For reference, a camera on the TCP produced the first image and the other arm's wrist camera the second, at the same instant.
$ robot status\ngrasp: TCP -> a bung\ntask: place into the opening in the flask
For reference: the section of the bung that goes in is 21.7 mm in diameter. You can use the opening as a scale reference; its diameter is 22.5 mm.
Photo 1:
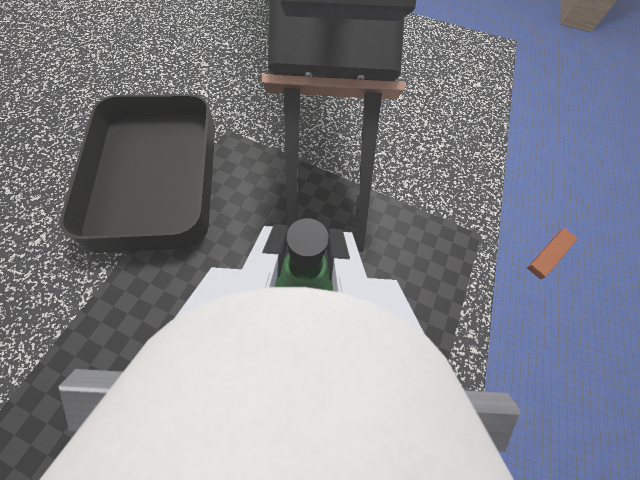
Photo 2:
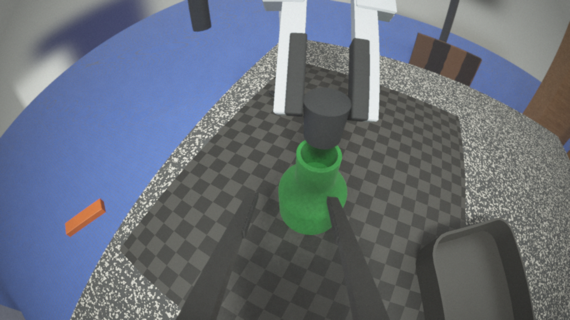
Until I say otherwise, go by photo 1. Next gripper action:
It's lined up and straight, so slide it straight in.
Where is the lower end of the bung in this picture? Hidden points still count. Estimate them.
[306, 253]
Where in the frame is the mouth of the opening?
[305, 263]
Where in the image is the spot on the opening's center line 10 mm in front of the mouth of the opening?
[306, 257]
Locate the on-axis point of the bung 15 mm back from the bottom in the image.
[307, 243]
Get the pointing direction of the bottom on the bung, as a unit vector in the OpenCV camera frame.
[-0.07, 0.44, 0.90]
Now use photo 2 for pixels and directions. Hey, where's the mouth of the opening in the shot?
[319, 153]
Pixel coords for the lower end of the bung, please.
[322, 135]
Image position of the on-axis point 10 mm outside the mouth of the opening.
[321, 141]
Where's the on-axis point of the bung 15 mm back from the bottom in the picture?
[325, 113]
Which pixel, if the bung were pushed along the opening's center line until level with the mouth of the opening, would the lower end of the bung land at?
[319, 153]
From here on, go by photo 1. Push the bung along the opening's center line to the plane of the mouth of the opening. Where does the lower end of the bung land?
[305, 263]
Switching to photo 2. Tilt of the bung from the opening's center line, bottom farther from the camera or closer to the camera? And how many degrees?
0 degrees
